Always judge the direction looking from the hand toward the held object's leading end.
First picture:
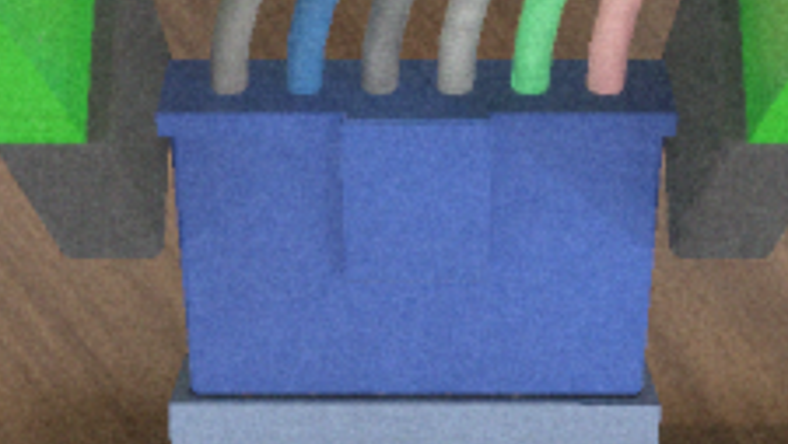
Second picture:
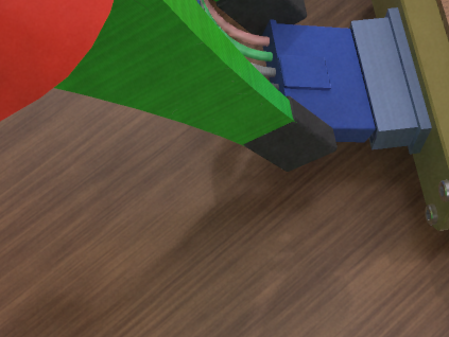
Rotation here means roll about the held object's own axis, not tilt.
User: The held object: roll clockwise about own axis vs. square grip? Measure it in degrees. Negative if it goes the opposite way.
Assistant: 0
